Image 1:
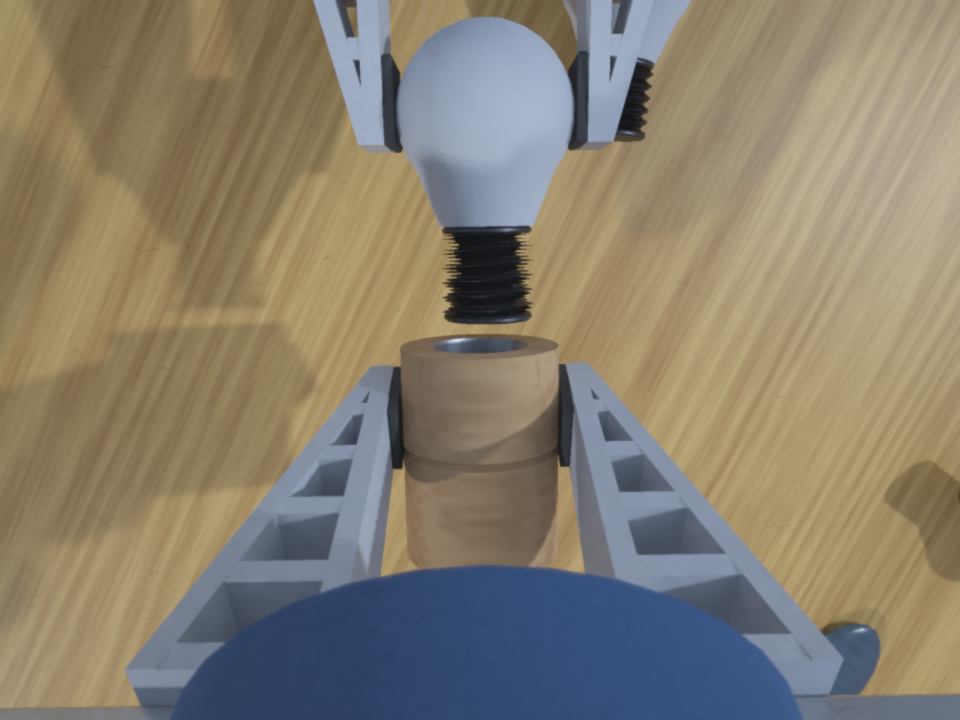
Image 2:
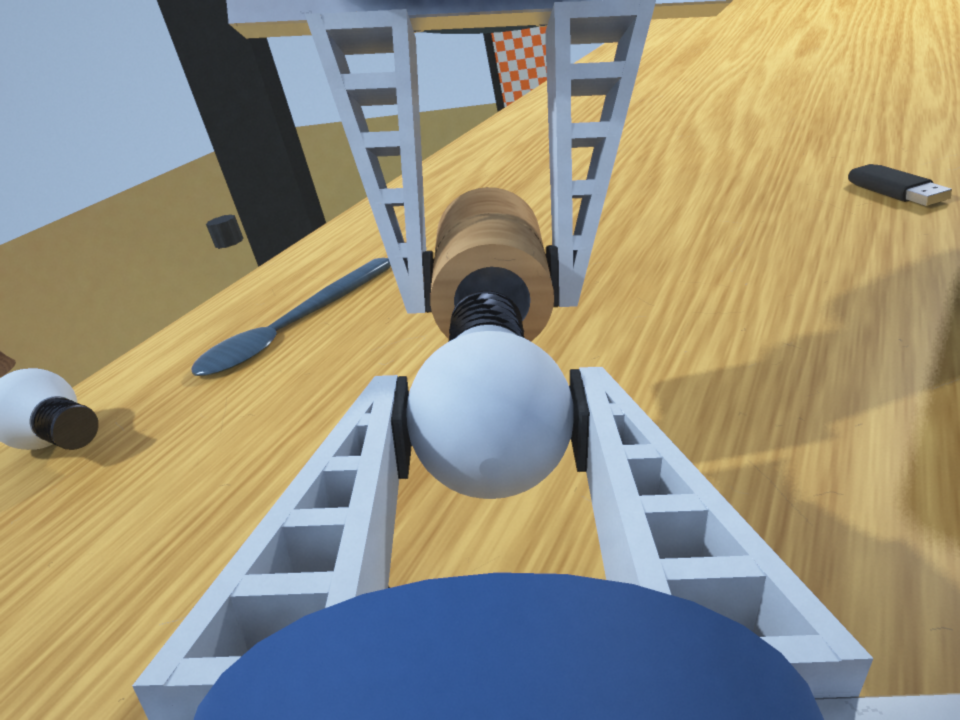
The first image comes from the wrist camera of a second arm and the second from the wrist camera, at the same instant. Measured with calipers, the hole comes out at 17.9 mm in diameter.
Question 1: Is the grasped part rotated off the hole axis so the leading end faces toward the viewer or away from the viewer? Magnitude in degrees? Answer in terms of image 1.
0 degrees
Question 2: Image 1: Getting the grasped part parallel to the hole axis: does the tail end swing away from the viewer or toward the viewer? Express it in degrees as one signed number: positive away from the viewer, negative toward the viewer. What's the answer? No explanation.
0
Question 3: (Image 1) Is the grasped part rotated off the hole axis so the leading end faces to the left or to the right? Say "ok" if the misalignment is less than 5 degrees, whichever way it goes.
ok
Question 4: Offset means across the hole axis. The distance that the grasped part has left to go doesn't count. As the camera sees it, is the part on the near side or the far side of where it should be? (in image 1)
the far side
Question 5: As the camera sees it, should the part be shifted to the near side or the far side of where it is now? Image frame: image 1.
the near side
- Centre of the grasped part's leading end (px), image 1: [488, 319]
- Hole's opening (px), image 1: [479, 345]
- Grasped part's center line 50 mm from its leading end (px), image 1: [483, 33]
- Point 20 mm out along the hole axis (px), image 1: [477, 234]
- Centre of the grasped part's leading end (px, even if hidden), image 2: [485, 321]
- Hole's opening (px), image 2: [492, 301]
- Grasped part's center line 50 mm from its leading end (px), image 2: [492, 460]
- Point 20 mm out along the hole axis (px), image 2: [494, 345]
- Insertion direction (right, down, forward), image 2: [-0.01, -0.53, 0.85]
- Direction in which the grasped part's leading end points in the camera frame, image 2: [-0.01, -0.53, 0.85]
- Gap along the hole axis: 4 mm
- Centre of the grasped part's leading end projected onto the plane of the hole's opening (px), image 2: [485, 312]
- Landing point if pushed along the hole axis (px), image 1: [488, 342]
